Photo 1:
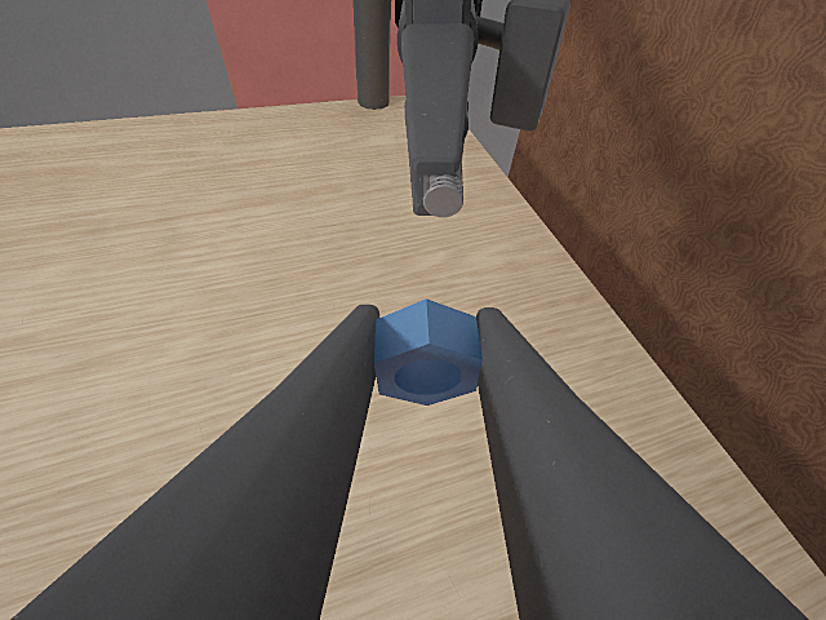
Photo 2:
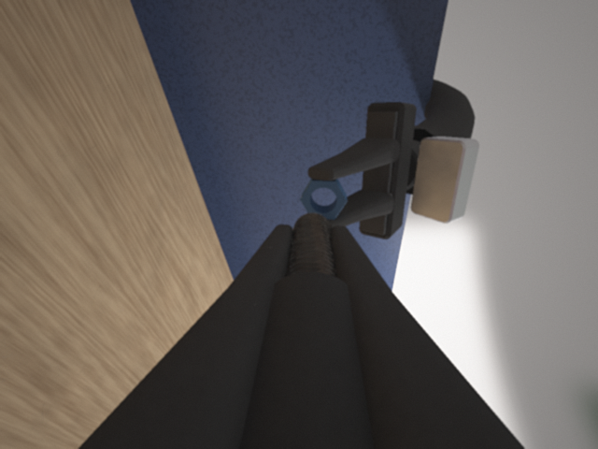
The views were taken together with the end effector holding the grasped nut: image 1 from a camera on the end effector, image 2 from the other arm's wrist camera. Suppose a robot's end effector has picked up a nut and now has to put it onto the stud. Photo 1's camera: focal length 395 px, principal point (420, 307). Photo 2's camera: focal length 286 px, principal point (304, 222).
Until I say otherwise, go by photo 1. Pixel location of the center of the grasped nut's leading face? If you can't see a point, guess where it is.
(425, 334)

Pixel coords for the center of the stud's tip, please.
(443, 202)

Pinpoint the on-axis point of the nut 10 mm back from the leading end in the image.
(427, 365)

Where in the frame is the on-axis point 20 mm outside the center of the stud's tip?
(443, 238)

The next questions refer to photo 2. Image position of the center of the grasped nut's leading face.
(323, 200)

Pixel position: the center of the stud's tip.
(312, 230)

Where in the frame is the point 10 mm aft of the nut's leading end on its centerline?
(323, 195)

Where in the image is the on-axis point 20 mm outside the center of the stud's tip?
(312, 214)

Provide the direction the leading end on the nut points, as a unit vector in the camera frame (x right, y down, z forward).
[-0.10, 0.41, -0.91]

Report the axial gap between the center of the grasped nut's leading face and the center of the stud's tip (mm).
64.5 mm

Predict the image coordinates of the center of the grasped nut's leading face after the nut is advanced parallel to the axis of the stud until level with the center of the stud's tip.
(328, 242)

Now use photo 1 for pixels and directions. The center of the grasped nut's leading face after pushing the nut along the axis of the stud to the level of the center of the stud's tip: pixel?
(429, 187)

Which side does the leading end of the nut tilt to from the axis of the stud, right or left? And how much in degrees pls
Left, 4°

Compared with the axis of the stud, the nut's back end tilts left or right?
Right

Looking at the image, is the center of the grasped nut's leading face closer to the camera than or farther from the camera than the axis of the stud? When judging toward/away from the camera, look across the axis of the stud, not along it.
Closer

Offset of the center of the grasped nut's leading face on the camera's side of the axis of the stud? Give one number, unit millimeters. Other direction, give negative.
6.7
